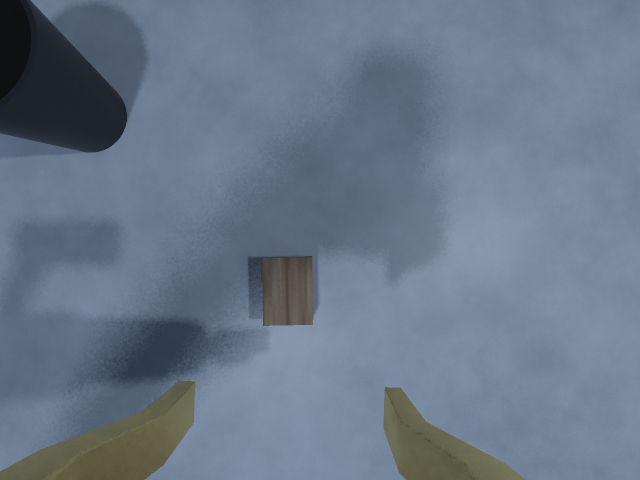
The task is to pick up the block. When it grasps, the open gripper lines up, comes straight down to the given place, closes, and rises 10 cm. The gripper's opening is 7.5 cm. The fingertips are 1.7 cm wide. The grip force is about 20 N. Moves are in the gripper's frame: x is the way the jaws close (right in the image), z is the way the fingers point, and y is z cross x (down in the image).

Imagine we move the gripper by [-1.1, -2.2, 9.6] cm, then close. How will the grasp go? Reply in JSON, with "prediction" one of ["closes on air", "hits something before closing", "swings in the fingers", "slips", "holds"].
{"prediction": "closes on air"}

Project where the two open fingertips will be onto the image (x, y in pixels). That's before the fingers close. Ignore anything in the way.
[231, 304] and [342, 308]

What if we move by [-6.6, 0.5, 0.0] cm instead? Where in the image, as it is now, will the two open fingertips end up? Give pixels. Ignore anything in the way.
[28, 409] and [218, 415]

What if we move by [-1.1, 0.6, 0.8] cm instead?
[176, 407] and [354, 413]

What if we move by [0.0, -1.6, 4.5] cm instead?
[226, 334] and [368, 338]

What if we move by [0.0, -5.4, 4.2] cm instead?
[227, 261] and [371, 265]
